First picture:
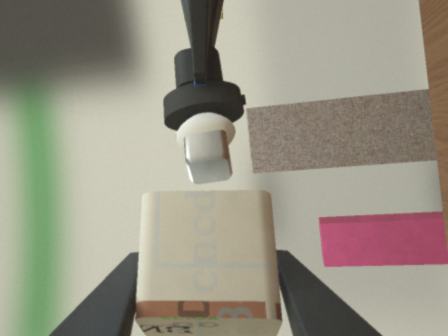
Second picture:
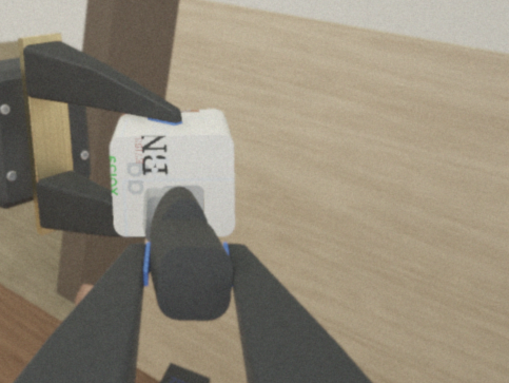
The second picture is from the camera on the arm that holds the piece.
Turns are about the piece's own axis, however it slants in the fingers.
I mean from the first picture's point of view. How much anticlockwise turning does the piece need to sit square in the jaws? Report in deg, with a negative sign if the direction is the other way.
-5
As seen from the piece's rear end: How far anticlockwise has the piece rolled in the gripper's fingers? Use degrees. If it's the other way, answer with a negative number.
-5
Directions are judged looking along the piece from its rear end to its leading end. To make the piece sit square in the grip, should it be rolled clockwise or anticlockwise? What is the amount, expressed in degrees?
Anticlockwise, 5°
